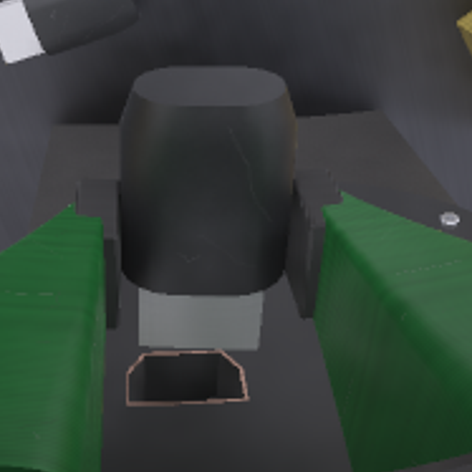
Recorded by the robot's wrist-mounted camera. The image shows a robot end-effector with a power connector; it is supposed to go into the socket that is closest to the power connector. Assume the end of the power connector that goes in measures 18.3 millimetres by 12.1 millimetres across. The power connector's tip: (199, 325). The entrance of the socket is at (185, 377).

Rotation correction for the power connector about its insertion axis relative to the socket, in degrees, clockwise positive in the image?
-7
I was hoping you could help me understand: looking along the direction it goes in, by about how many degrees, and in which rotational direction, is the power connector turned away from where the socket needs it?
7° clockwise
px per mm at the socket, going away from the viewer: 3.8
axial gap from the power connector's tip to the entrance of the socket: 12.8 mm
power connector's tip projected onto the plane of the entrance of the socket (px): (196, 376)
